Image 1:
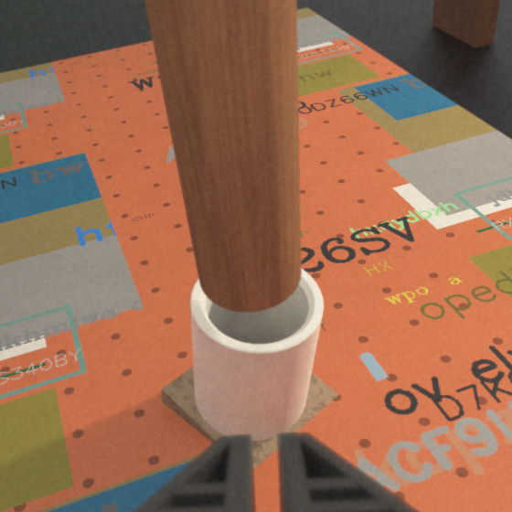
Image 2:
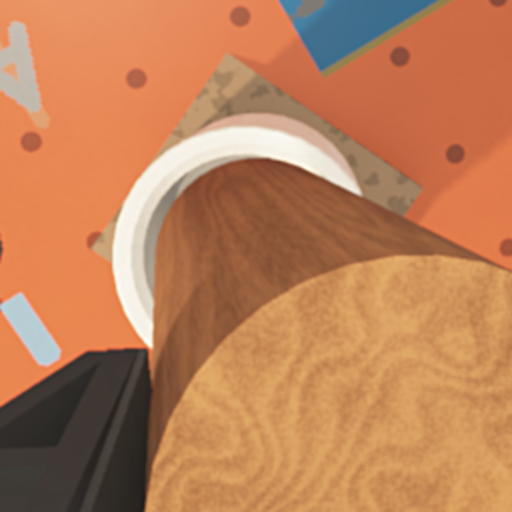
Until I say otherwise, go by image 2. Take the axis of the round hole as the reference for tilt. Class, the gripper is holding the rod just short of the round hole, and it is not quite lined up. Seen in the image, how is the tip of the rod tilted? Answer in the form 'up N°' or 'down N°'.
down 2°
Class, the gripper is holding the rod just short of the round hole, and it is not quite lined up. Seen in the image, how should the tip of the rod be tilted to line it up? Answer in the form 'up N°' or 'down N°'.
up 2°
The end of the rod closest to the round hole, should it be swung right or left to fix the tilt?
It should be swung right.
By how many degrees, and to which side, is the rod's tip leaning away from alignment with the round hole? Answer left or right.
6 degrees, left
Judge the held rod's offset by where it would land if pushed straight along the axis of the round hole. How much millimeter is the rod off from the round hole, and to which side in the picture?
3 mm to the right
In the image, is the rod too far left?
No
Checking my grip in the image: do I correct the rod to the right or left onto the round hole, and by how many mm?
Left, 3 mm
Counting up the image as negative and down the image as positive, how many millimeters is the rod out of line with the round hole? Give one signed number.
-2 mm
